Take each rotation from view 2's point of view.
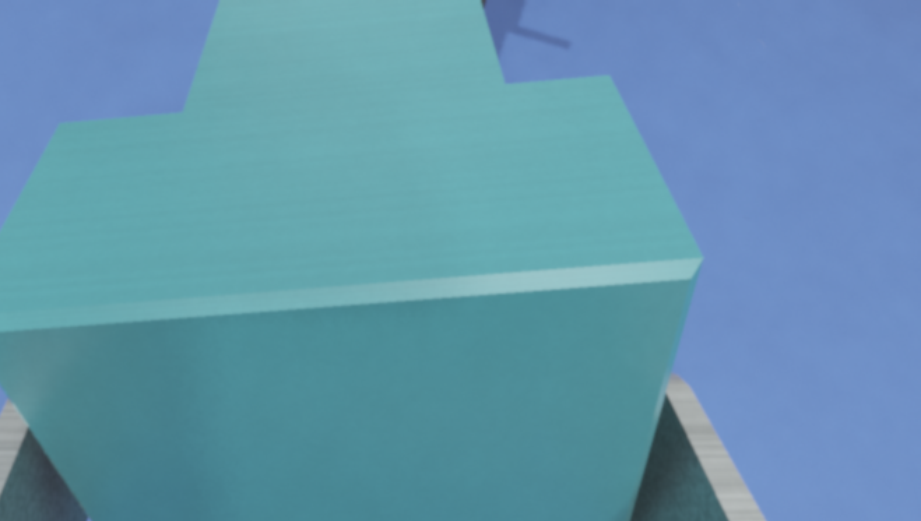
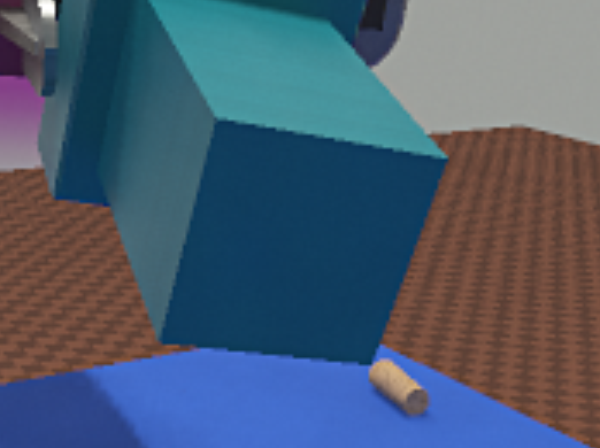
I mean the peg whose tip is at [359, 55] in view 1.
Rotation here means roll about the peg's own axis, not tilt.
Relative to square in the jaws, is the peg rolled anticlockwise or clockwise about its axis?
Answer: clockwise
